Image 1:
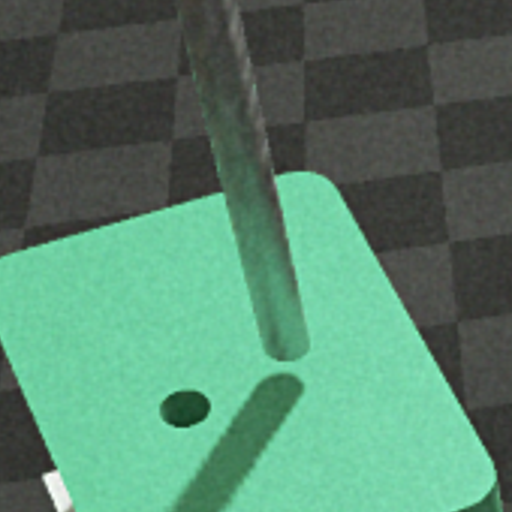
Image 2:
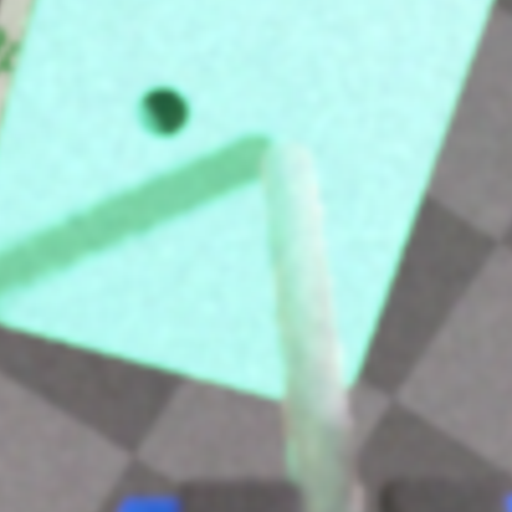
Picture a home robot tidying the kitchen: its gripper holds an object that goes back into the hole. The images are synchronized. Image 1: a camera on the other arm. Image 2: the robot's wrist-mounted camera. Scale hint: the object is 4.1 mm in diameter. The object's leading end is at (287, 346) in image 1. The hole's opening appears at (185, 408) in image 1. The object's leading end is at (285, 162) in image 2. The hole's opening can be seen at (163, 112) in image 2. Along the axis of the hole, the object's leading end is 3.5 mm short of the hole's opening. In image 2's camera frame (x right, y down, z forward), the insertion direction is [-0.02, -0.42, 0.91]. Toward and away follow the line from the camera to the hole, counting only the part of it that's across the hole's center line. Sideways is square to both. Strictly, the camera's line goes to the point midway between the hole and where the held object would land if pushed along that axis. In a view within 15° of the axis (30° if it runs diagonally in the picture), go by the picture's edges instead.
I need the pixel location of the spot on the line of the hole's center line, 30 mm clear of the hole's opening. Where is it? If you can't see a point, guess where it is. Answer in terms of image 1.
(83, 149)
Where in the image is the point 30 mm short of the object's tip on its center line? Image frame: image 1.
(228, 97)
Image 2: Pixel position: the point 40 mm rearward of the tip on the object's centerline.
(317, 424)
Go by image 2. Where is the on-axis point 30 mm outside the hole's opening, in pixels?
(163, 248)
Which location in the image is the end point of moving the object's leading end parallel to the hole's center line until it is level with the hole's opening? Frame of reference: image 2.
(283, 147)
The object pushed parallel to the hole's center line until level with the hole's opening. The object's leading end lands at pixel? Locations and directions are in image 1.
(295, 372)
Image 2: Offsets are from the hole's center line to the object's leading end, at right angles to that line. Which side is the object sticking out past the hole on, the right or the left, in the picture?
right
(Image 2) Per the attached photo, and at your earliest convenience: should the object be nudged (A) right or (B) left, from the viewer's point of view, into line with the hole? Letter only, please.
B
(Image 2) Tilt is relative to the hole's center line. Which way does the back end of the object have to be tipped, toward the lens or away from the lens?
Toward the lens
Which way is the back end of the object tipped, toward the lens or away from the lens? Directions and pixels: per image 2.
Away from the lens
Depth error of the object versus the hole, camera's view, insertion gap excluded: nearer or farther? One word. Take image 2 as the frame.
farther
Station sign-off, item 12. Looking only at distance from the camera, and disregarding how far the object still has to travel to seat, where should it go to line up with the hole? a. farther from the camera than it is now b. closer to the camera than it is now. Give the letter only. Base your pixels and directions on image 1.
b
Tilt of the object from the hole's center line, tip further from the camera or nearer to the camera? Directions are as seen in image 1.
Further
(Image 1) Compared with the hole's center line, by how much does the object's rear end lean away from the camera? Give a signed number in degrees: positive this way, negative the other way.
-5
